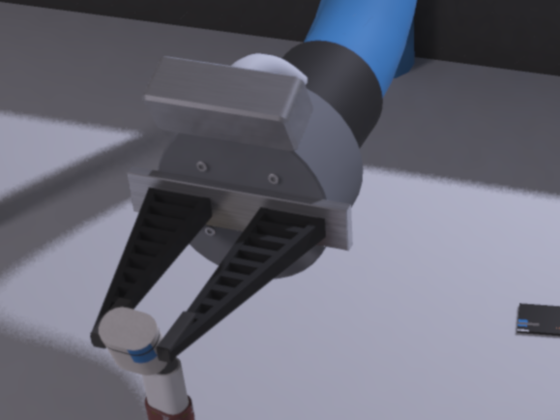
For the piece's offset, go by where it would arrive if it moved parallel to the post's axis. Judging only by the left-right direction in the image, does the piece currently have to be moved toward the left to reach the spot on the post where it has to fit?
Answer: No

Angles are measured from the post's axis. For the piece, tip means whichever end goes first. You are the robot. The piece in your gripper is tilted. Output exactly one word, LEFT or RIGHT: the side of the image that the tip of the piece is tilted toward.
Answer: RIGHT

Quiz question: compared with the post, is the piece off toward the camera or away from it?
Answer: Away from it

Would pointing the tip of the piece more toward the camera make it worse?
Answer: No

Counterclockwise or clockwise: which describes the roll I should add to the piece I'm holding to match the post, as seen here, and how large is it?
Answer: Clockwise, 11.7°.

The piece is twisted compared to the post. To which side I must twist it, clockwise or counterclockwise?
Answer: Clockwise

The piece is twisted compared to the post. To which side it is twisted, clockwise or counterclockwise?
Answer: Counterclockwise
